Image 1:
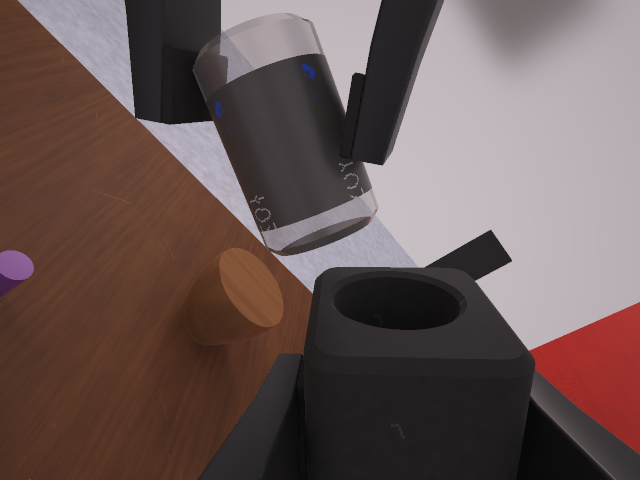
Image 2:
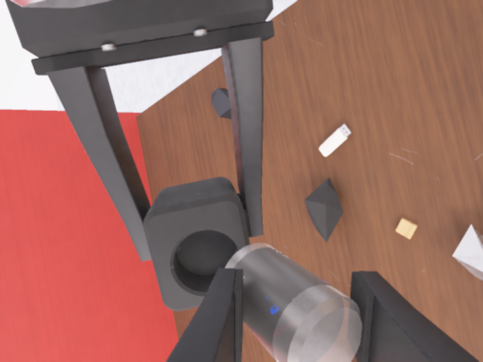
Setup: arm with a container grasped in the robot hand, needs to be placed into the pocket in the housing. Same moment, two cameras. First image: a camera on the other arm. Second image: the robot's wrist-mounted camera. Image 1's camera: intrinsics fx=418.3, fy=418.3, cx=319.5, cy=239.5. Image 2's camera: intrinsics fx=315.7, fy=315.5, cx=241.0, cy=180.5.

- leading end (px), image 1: (325, 235)
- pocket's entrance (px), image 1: (395, 295)
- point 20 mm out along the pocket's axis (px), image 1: (399, 208)
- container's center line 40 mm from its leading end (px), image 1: (255, 54)
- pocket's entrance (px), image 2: (207, 263)
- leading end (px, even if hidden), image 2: (250, 273)
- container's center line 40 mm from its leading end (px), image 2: (325, 340)
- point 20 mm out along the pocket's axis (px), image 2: (208, 288)
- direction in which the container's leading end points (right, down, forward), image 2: [-0.48, -0.20, 0.86]
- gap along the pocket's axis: 13.5 mm
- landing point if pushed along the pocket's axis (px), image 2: (245, 258)
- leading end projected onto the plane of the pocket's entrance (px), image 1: (325, 291)
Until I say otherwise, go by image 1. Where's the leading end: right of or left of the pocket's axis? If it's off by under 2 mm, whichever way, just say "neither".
left
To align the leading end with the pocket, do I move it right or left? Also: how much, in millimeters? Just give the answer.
right, 15.7 mm
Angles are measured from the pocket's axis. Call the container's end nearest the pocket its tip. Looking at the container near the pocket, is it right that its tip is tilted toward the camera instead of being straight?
Yes
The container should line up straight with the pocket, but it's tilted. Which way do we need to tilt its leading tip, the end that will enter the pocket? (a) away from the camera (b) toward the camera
a
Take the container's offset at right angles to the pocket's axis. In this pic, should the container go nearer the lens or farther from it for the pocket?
Nearer
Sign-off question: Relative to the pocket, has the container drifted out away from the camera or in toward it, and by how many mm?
Out away from the camera, 1.0 mm
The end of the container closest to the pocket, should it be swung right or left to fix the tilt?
It should be swung left.
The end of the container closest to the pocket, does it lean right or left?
It leans right.
